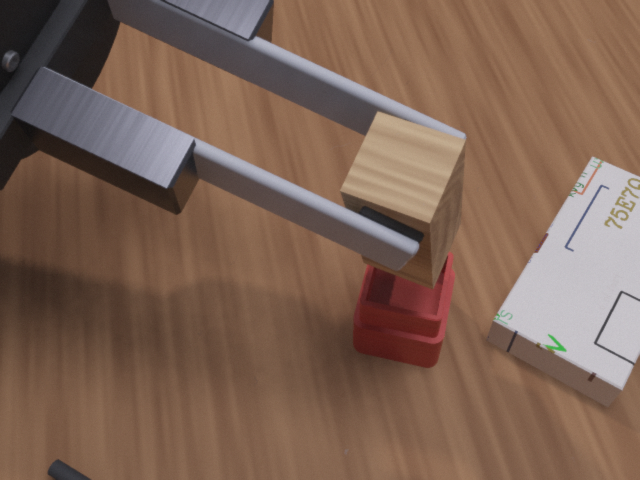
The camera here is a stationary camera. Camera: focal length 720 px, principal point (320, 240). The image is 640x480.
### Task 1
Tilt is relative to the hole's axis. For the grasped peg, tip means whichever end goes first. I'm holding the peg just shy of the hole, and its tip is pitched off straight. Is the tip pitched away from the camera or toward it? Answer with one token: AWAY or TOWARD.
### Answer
AWAY

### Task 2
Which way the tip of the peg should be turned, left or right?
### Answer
It should be turned to the left.

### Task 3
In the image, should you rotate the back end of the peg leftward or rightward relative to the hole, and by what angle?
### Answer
Rightward, 5°

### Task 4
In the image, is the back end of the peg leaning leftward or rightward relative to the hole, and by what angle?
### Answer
Leftward, 5°

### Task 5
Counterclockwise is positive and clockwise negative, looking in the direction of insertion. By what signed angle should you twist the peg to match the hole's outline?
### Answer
+12°

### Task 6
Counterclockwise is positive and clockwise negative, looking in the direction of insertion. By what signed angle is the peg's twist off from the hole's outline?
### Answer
-12°
